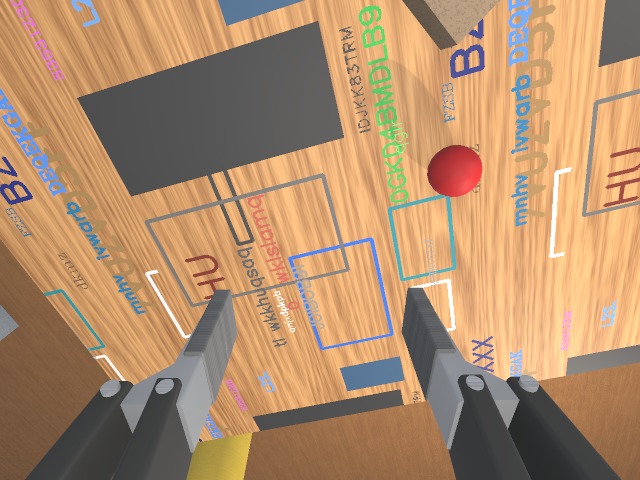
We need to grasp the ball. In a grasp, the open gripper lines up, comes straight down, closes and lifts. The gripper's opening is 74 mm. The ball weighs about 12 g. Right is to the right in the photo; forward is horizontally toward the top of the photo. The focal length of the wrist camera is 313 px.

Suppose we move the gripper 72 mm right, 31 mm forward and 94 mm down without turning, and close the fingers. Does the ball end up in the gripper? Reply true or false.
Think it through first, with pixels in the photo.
Open fingertips: (370, 184) and (482, 183)
Their height above the table: 18 mm
Way in: clear.
The fingers overlap it by 15 mm from their tips.
Width at the pads: 32 mm
Once gripped, the pads press on it about 10° from head-on.
Weight: about 12 g
Center of mass: (453, 171), 7 mm horizontally from the middle of where it's gripped
The pads can hold that.
Answer: true

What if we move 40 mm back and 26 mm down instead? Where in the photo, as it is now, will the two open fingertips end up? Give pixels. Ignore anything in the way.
(253, 339) and (384, 338)

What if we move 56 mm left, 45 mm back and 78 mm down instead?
(190, 292) and (293, 291)

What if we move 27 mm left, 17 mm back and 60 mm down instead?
(217, 272) and (334, 271)

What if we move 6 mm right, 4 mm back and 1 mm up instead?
(248, 320) and (416, 319)
